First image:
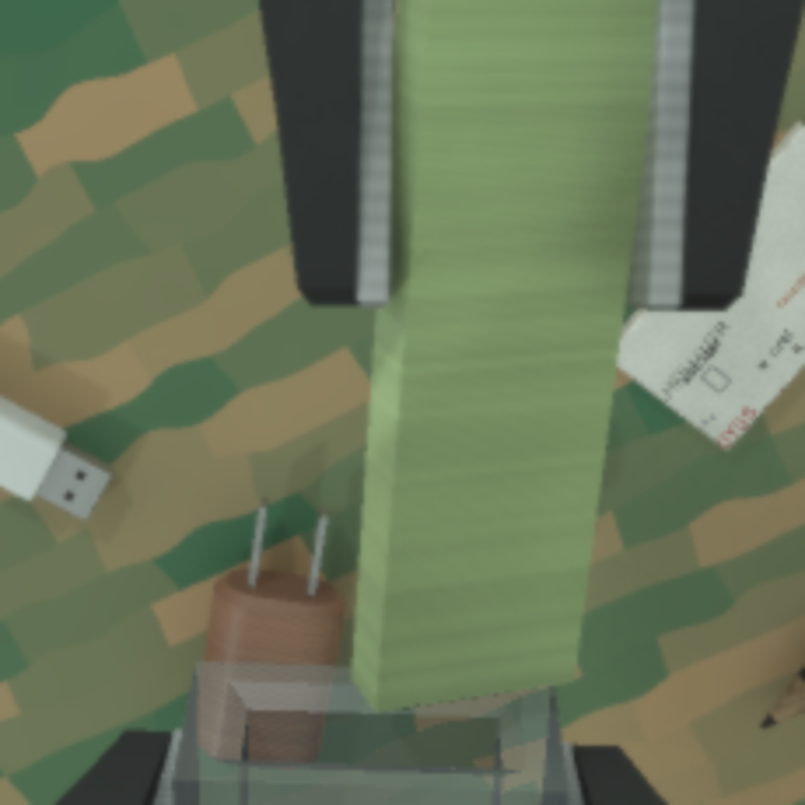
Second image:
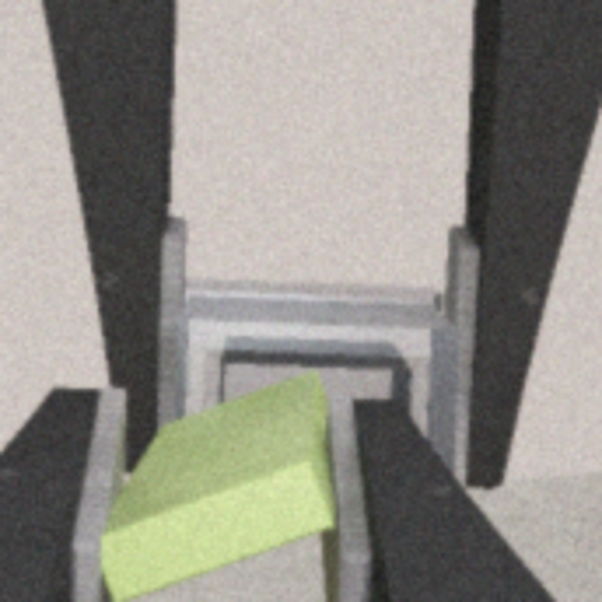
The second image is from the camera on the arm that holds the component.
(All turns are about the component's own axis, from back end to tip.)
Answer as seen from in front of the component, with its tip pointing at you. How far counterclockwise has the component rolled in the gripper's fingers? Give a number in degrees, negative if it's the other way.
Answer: -23
